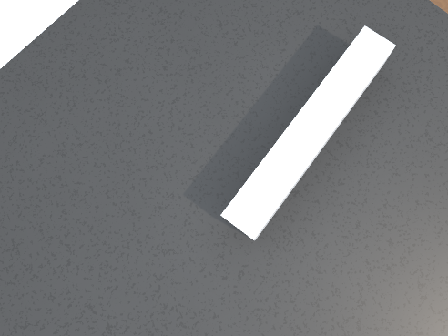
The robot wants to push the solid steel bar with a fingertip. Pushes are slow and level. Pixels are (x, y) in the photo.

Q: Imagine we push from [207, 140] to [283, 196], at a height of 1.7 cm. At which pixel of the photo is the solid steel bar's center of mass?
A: [310, 132]

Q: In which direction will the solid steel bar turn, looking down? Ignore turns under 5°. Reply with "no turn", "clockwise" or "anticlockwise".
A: anticlockwise
